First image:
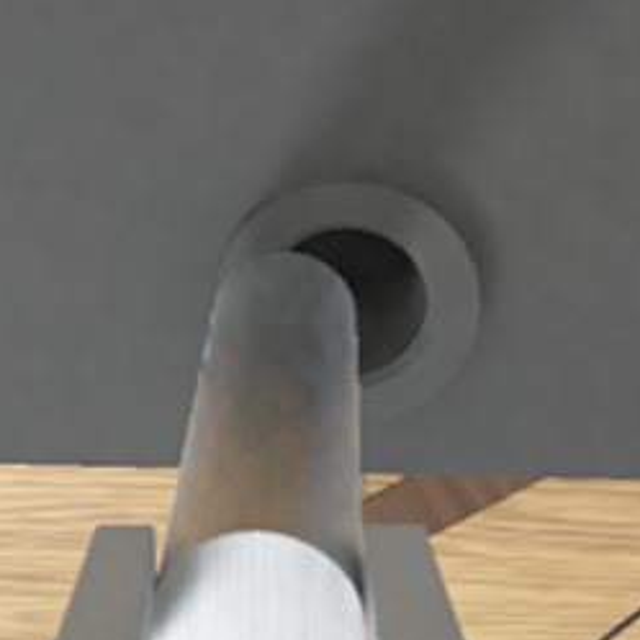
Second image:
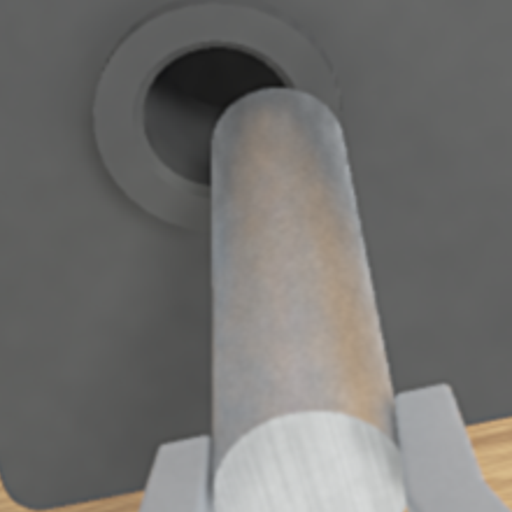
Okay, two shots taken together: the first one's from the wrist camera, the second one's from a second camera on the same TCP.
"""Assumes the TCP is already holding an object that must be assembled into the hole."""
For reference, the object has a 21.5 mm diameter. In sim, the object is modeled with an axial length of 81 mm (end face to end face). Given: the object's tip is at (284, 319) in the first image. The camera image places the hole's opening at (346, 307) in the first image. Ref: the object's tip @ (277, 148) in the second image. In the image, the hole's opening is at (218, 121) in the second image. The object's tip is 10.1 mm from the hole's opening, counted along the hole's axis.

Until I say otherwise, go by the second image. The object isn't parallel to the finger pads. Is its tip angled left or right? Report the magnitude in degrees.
left, 3°

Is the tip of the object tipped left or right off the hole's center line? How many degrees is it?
left, 4°

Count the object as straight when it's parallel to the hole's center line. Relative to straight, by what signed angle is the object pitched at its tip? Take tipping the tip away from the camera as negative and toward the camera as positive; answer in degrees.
+3°

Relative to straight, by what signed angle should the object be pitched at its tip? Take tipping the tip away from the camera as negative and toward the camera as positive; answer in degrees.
-3°

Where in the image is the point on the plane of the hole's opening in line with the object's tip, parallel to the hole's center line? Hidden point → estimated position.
(278, 123)

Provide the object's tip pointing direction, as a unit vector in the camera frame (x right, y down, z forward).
[-0.07, -0.40, 0.92]

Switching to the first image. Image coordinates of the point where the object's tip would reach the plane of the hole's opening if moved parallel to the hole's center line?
(283, 290)

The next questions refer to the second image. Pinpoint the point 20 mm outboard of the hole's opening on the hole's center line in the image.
(211, 172)

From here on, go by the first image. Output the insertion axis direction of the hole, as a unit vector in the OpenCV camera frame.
[0.01, -0.32, 0.95]

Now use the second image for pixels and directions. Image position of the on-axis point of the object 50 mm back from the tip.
(295, 326)

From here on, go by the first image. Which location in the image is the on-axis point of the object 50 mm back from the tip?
(270, 479)

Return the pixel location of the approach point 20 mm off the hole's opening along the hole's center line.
(352, 368)

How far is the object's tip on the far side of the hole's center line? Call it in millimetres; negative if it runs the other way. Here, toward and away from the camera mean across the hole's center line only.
-3.5

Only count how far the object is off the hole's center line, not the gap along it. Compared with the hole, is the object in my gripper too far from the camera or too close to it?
It's too close to the camera.
